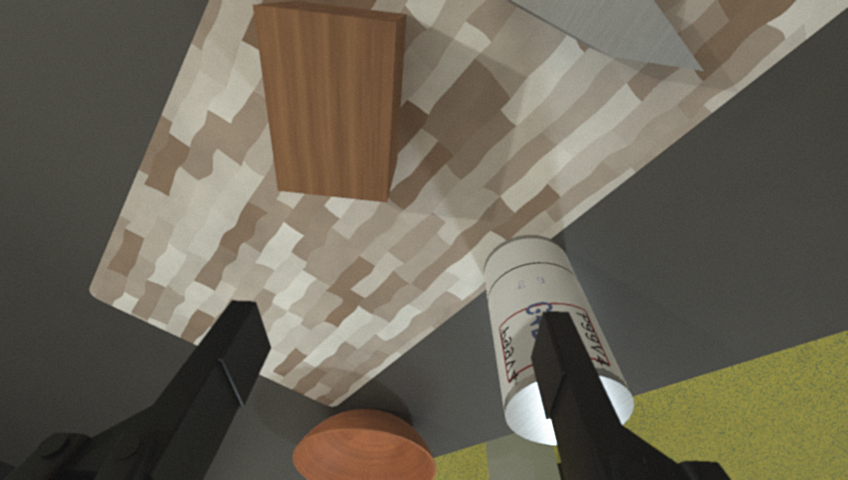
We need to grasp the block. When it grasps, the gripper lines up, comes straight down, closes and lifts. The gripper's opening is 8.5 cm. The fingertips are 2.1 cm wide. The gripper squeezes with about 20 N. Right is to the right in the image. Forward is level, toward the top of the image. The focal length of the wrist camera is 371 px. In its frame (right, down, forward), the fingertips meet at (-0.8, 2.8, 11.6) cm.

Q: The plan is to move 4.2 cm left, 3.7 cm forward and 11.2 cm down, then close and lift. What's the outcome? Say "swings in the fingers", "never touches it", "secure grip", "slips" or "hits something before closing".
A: secure grip

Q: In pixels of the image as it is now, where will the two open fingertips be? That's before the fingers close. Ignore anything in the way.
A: (252, 107) and (418, 110)

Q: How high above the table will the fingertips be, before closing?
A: 4.5 cm
